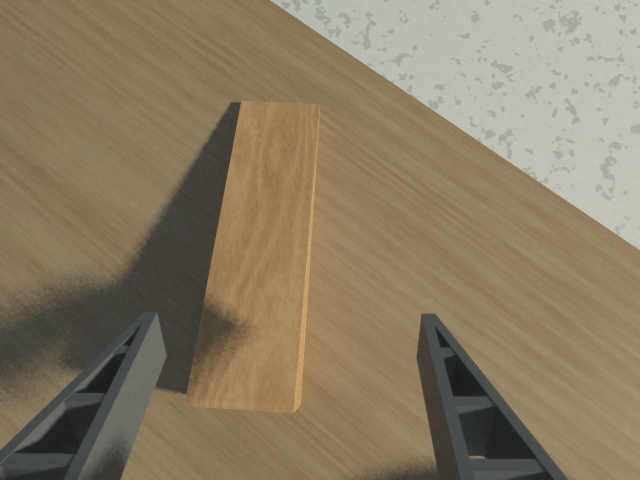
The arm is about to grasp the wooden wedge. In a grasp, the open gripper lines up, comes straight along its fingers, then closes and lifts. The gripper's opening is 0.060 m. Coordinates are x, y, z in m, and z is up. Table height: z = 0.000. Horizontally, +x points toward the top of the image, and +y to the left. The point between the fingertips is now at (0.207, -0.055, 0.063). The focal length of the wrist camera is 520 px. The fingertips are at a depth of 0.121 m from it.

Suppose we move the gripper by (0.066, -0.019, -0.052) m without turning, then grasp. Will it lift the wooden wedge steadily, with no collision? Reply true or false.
false

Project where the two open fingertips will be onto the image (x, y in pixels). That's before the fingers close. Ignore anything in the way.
(273, 158) and (440, 157)

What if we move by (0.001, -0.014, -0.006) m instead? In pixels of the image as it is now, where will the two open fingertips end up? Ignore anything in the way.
(228, 330) and (474, 331)

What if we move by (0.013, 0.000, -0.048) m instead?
(211, 303) and (393, 304)
